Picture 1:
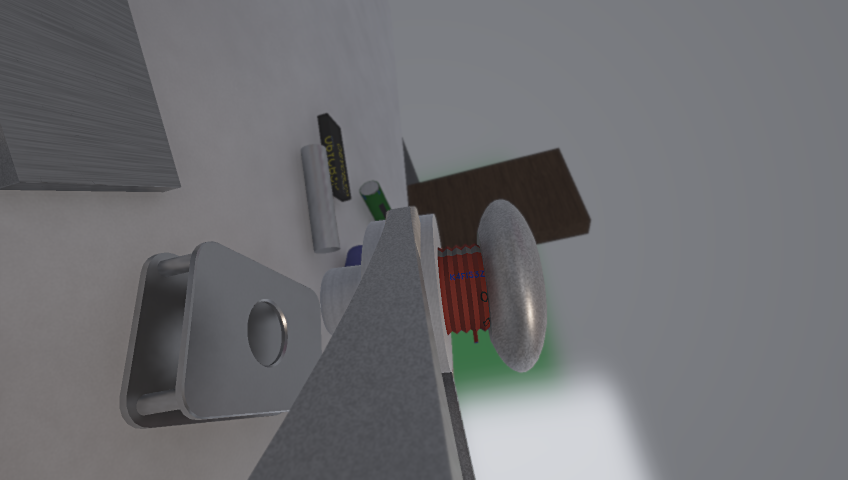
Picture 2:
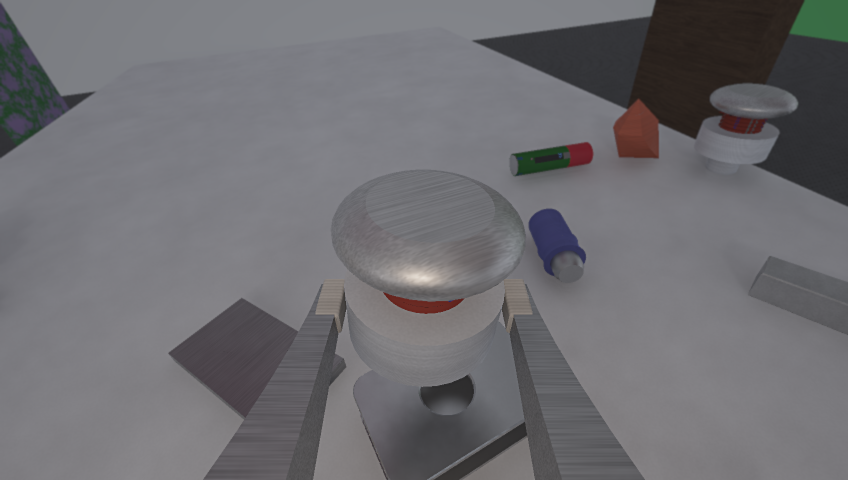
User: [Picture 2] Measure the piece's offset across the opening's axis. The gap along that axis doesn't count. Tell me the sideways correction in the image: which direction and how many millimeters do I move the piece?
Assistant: Right, 9 mm
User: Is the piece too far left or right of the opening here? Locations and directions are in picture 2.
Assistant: left
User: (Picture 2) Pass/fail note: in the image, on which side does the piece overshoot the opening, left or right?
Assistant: Left
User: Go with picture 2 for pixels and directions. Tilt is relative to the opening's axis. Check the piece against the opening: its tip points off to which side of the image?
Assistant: Left
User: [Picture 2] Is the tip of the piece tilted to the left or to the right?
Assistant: The tip is tilted to the left.
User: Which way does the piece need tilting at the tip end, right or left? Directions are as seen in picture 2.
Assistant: Right
